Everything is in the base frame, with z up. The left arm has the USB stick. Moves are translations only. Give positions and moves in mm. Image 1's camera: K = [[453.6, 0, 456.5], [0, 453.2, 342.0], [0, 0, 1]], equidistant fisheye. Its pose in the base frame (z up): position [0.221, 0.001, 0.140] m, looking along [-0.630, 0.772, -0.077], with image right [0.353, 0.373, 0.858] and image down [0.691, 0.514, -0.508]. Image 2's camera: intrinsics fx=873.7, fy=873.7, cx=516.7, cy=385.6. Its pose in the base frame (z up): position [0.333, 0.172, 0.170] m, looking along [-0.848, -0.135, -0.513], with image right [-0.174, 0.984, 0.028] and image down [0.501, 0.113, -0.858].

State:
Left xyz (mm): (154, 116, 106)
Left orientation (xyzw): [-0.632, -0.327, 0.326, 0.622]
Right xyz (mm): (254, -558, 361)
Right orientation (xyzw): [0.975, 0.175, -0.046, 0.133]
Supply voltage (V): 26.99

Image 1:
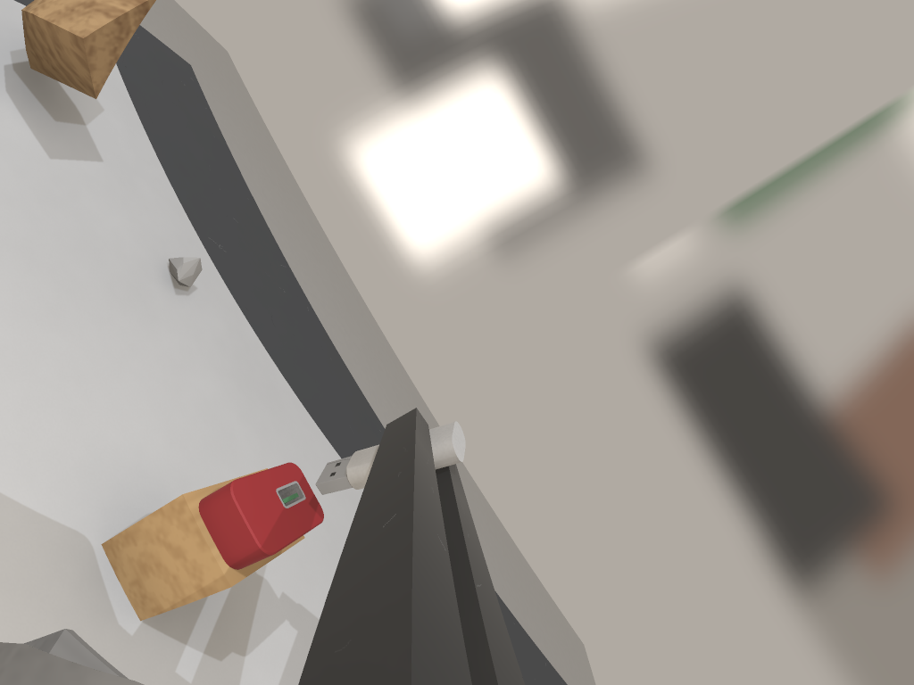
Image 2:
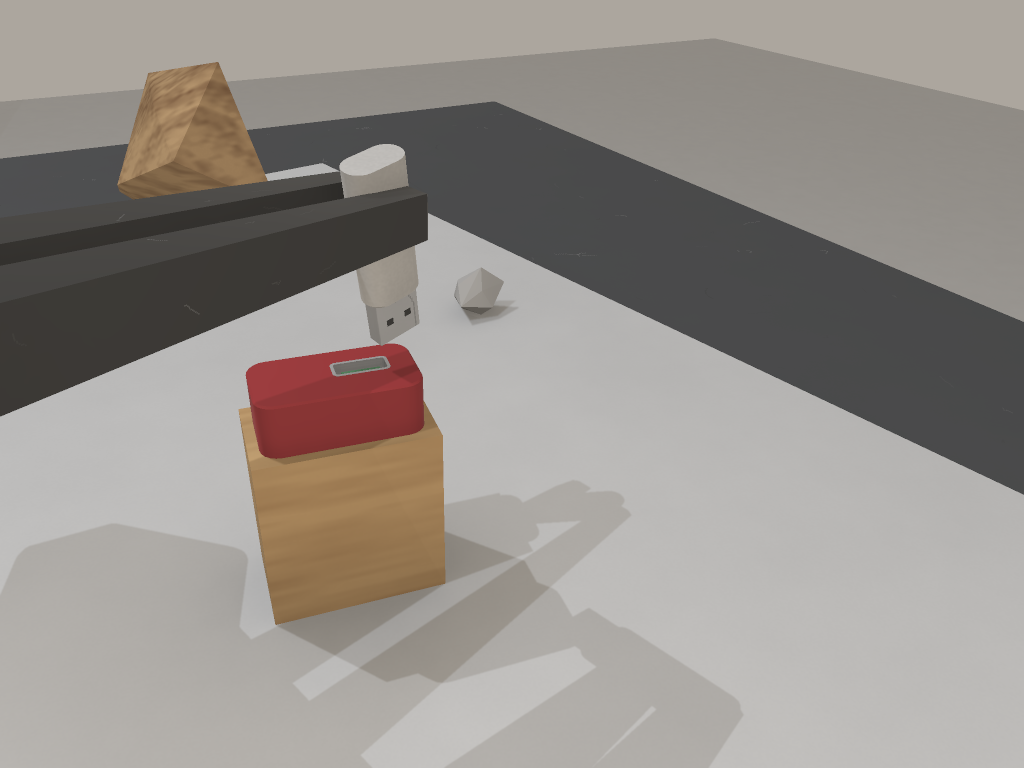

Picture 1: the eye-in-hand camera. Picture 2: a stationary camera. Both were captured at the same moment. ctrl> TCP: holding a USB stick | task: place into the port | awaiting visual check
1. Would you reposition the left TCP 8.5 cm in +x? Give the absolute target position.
(239, 116, 106)
